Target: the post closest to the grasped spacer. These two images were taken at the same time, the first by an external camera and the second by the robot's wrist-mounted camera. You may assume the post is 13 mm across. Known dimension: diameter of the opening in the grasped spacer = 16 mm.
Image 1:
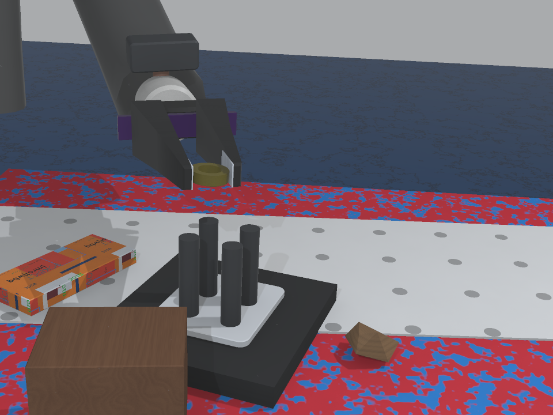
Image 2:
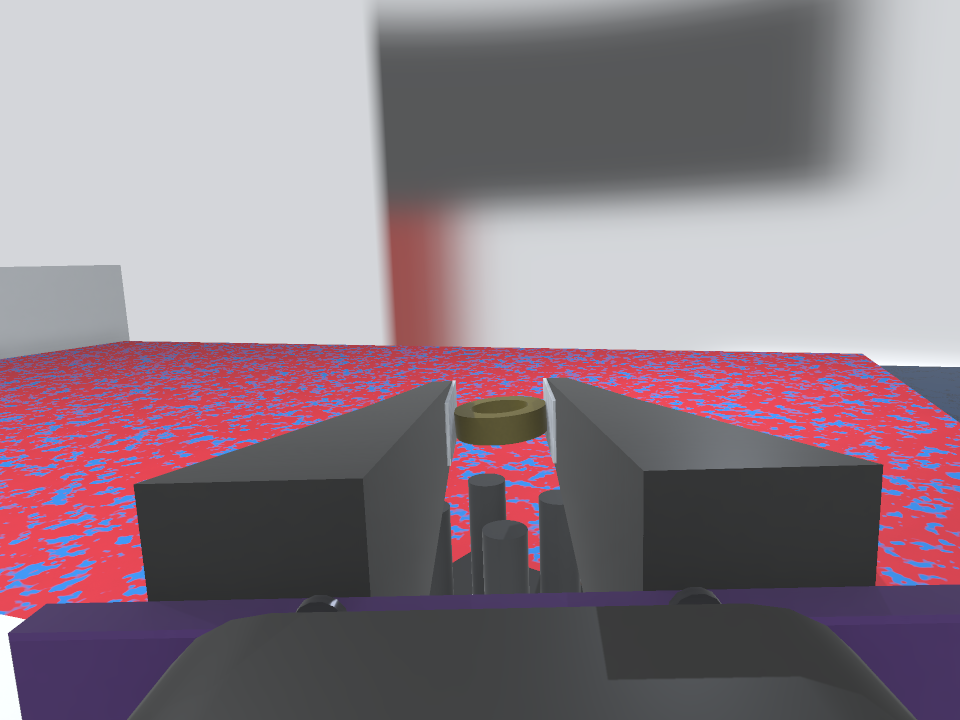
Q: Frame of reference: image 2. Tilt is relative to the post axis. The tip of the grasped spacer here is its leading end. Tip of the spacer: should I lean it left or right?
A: Left.
